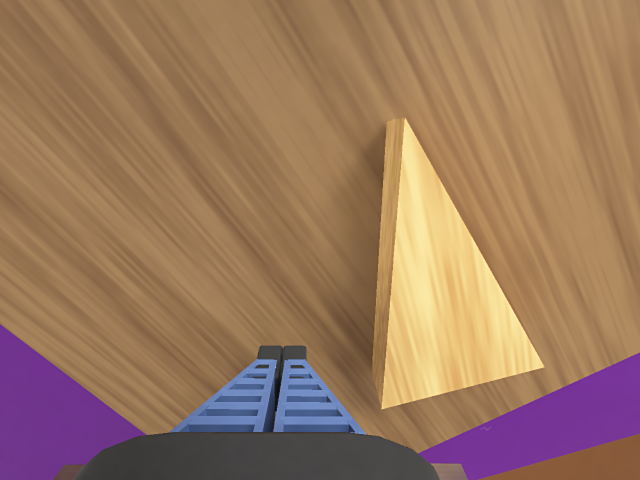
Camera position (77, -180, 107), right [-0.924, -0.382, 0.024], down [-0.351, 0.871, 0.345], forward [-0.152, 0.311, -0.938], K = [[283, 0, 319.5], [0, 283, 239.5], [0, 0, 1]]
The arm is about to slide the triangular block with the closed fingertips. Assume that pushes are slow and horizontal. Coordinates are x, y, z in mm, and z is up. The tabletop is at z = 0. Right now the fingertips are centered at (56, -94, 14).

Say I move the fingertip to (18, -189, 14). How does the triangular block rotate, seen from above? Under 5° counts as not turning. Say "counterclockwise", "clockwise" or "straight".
clockwise

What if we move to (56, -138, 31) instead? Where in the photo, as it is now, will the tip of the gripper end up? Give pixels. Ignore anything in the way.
(326, 298)

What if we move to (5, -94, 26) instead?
(399, 420)

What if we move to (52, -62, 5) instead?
(269, 399)
